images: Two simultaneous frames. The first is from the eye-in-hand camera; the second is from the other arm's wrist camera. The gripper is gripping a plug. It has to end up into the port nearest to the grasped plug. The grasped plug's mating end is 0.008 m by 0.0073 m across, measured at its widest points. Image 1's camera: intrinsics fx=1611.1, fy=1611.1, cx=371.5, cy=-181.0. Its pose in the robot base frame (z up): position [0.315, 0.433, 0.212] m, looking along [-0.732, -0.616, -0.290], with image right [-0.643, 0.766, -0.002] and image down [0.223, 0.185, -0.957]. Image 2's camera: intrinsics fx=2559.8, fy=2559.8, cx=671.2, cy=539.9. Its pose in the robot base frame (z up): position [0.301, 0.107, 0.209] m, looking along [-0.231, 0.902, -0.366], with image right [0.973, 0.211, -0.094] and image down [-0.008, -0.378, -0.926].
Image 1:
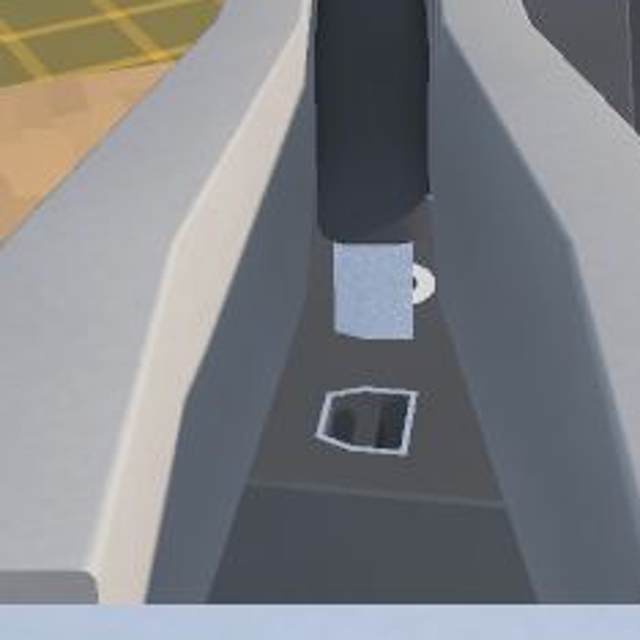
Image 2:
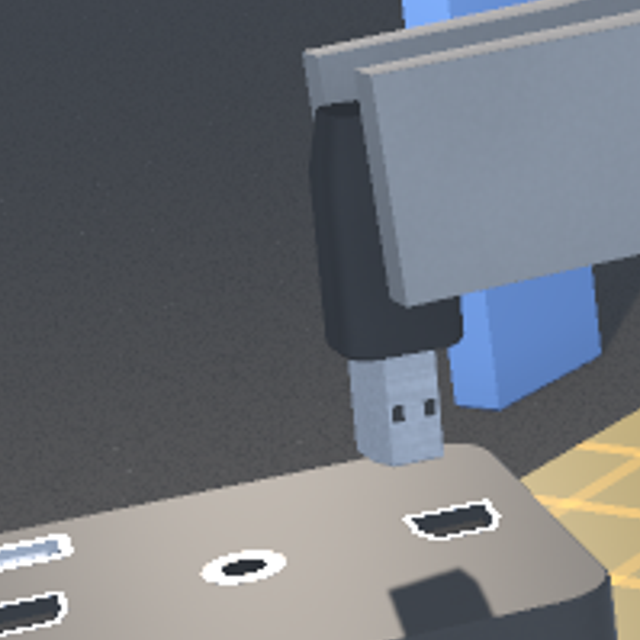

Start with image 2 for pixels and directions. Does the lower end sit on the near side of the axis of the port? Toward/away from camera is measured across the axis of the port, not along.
Yes
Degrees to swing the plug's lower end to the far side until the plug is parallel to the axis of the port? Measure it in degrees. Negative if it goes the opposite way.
1
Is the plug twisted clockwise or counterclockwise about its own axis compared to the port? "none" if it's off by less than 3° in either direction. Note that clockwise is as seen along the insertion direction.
Counterclockwise
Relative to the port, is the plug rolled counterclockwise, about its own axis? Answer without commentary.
Yes
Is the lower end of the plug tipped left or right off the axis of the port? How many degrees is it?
3° left
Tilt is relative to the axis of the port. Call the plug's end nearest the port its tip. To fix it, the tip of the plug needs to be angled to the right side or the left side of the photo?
It needs to be angled to the right side.
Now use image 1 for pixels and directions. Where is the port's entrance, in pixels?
(366, 418)
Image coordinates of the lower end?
(373, 314)
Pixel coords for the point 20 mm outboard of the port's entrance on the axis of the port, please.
(365, 233)
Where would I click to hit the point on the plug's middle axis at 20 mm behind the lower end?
(372, 131)
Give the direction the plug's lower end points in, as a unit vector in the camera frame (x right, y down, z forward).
[0.01, 0.94, 0.33]
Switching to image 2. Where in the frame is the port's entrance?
(455, 521)
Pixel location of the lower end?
(405, 453)
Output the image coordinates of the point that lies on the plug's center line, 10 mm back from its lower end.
(397, 362)
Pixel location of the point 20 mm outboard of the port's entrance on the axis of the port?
(431, 342)
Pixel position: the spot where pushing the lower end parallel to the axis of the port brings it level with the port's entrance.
(416, 529)
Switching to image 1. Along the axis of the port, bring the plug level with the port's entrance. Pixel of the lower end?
(374, 390)
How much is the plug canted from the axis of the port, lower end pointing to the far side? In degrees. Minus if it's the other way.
3
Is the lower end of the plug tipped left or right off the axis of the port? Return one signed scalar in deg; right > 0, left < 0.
0
